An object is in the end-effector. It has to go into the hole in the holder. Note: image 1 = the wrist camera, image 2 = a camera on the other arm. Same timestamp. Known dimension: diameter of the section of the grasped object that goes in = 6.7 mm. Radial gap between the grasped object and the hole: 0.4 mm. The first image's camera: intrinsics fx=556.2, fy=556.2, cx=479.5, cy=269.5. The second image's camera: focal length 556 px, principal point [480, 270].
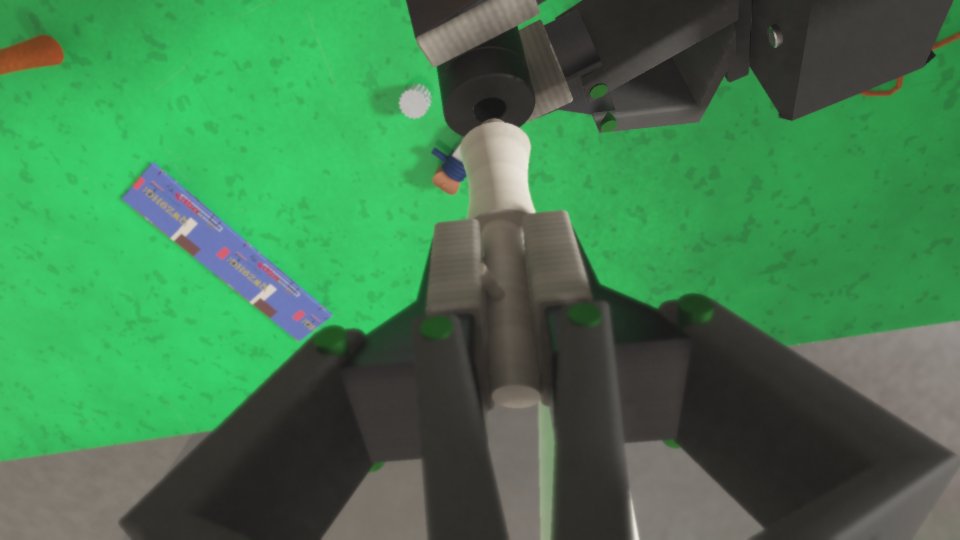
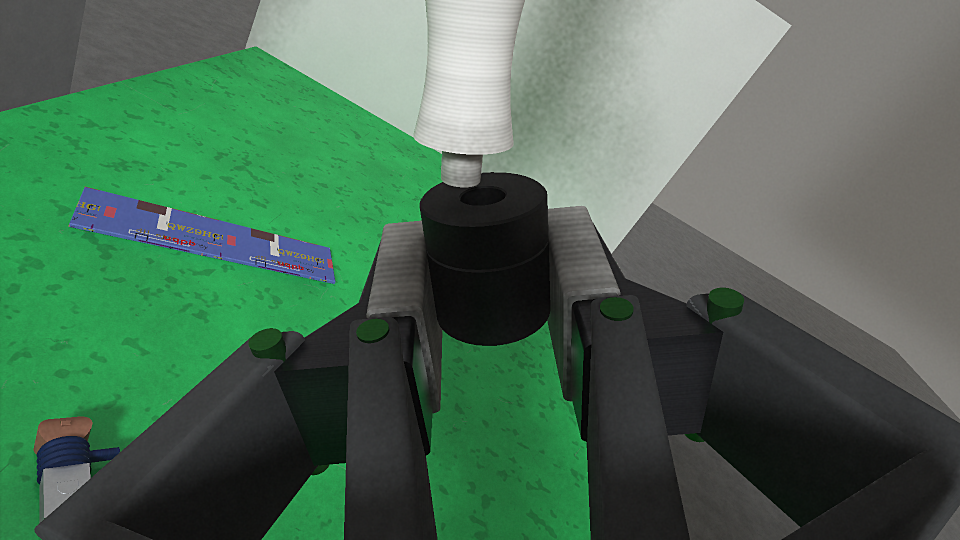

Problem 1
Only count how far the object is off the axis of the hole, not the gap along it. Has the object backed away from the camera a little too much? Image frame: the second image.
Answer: Yes
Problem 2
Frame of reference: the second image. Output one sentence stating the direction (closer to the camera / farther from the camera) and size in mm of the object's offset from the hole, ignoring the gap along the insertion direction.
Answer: The object is 1 mm farther from the camera.
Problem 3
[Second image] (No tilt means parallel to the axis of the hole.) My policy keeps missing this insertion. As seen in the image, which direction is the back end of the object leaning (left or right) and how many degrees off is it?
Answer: Right, 10 degrees
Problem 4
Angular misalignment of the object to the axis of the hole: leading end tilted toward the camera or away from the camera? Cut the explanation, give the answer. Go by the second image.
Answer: Toward
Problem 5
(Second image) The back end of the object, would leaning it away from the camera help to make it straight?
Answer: No
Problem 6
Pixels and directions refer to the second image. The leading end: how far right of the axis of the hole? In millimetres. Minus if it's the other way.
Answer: -3
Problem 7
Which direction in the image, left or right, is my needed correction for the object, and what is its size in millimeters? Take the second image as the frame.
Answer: Right, 3 mm
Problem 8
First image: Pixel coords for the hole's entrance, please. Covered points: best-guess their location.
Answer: [489, 110]
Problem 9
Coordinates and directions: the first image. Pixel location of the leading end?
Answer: [493, 129]
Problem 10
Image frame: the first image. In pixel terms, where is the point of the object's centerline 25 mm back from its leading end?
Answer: [500, 209]
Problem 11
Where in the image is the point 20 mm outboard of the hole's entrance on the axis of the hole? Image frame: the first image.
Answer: [503, 180]
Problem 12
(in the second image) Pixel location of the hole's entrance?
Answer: [482, 195]
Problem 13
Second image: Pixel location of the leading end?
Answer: [460, 180]
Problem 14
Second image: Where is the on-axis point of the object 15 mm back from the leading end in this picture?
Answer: [467, 88]
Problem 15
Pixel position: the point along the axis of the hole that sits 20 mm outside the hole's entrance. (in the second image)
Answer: [471, 72]
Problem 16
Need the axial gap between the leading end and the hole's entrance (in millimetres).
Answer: 3
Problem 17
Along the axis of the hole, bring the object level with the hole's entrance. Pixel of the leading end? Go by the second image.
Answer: [462, 195]
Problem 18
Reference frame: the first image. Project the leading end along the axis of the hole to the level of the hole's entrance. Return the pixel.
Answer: [491, 120]
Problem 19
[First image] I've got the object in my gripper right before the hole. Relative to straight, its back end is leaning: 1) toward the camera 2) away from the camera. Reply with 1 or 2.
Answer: 1
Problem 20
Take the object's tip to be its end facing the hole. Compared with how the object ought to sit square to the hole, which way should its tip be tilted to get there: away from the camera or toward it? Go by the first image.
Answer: Toward it
